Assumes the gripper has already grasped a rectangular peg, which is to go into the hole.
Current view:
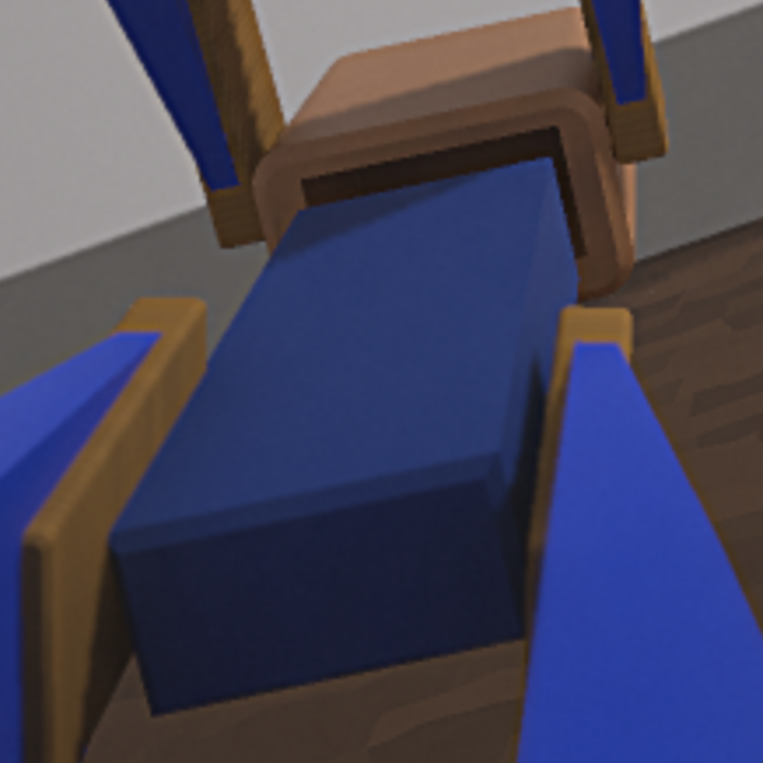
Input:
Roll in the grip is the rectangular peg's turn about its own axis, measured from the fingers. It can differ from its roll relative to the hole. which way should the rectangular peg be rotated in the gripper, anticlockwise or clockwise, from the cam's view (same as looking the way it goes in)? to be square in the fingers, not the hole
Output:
clockwise
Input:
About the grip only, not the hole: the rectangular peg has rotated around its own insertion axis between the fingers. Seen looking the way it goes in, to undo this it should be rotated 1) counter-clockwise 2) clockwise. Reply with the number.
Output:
2
